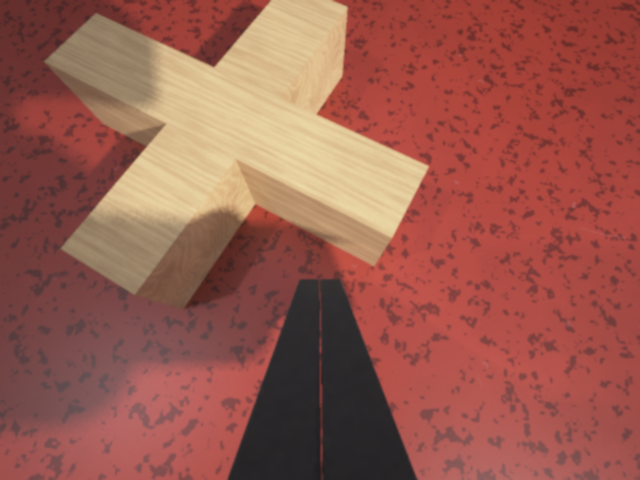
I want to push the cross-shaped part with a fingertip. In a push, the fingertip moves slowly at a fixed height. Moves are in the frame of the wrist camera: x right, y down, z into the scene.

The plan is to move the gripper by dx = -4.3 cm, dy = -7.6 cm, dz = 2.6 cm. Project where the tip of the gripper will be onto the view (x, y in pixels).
(217, 106)

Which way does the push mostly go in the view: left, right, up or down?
up

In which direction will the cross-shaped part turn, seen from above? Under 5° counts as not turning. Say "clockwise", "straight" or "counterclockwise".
straight
